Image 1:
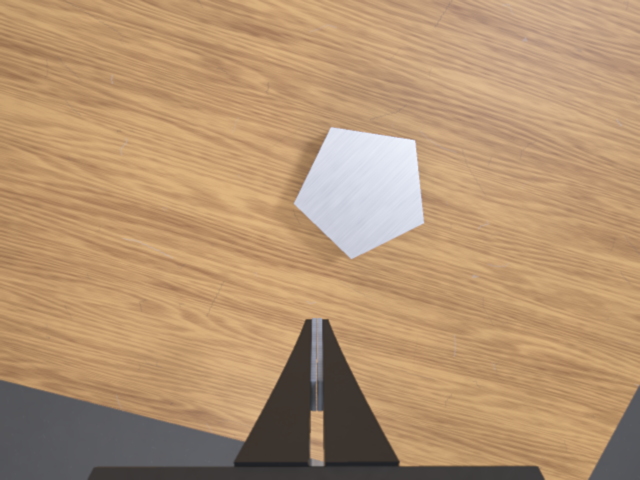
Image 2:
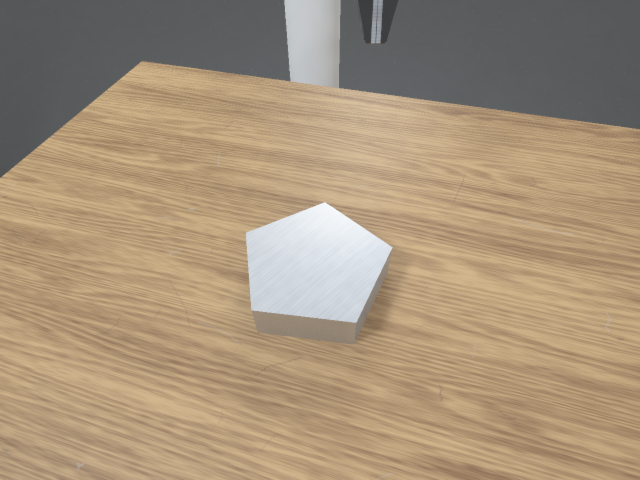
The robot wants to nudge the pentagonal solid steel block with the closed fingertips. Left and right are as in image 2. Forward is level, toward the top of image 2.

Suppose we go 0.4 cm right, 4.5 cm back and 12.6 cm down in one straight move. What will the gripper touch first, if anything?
The pentagonal solid steel block
